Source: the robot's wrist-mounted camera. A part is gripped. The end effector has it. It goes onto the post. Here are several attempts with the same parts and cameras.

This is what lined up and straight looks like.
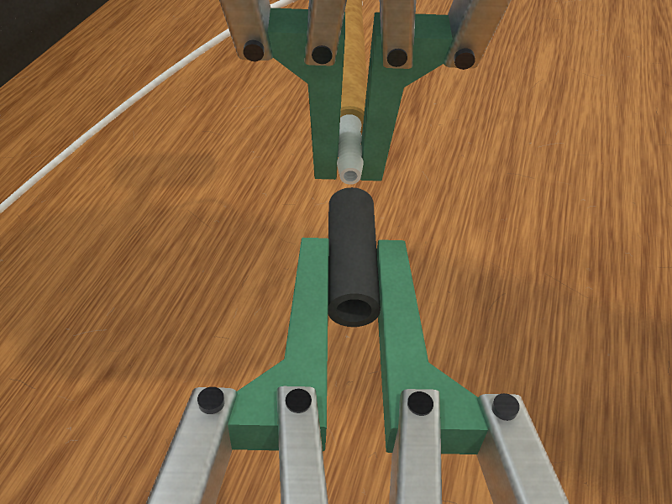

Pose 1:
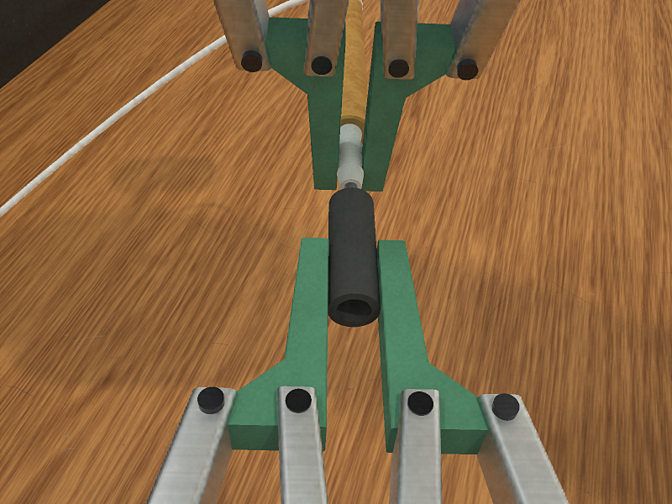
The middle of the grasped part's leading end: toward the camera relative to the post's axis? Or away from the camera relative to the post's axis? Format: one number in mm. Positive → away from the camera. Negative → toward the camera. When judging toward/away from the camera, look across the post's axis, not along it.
0

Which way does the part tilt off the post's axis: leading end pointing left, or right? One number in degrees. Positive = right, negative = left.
0.0

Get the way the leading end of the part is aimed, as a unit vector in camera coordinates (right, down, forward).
[0.00, -0.71, 0.70]

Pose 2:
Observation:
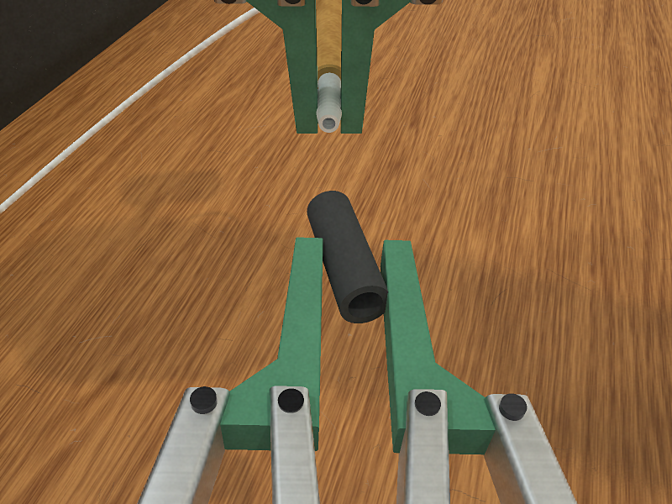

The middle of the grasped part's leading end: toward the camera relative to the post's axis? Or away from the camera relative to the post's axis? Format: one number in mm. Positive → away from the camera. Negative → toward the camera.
9

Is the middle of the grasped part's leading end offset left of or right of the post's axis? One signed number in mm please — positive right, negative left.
0

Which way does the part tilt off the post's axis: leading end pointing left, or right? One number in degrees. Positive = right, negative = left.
-13.7

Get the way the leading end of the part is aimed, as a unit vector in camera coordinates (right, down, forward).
[-0.24, -0.65, 0.72]
